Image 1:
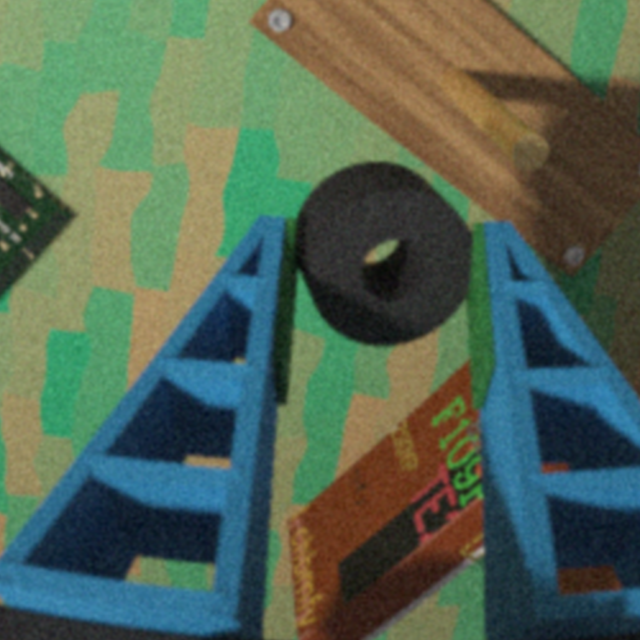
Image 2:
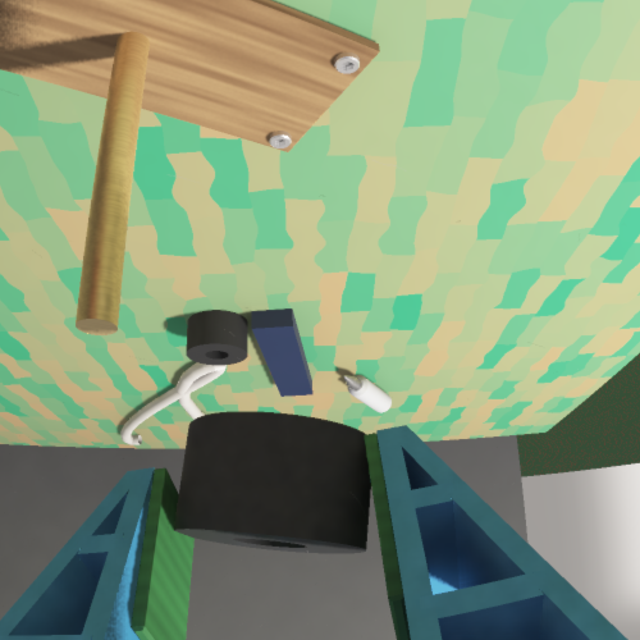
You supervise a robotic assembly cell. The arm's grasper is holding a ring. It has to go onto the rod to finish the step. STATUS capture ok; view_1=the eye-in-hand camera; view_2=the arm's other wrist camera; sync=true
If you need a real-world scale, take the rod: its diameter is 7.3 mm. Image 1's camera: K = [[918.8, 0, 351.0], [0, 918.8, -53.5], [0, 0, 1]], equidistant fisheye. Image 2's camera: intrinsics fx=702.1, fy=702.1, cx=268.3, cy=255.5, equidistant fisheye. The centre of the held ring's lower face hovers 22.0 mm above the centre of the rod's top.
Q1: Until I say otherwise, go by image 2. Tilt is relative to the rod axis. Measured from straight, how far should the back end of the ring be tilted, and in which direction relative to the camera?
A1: 1.7°, toward the camera
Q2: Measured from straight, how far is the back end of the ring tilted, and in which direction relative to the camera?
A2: 1.7°, away from the camera
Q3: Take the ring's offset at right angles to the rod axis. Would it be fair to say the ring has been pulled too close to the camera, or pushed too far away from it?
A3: pulled
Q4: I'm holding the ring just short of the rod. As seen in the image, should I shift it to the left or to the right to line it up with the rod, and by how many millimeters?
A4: To the left, 28.6 mm
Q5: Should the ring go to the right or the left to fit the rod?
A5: It should go to the left.
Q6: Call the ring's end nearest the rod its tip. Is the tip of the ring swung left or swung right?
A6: It's swung right.
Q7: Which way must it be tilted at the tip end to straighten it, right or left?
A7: left
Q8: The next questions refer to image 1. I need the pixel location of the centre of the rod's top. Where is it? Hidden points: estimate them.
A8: (530, 152)
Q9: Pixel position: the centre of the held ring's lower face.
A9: (370, 235)
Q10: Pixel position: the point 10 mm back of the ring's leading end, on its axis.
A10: (385, 258)
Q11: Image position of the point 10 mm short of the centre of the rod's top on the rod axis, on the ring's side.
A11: (546, 167)
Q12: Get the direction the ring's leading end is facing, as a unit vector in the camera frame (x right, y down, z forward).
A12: [-0.22, -0.06, 0.97]
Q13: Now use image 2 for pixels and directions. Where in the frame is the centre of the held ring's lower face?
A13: (281, 436)
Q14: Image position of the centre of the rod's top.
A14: (96, 327)
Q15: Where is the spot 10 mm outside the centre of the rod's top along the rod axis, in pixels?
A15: (91, 383)
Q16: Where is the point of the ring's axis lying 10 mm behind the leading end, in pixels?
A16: (273, 508)
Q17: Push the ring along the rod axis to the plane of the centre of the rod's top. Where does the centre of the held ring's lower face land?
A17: (278, 291)
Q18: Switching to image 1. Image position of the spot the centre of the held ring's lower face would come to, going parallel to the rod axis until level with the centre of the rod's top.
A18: (356, 192)
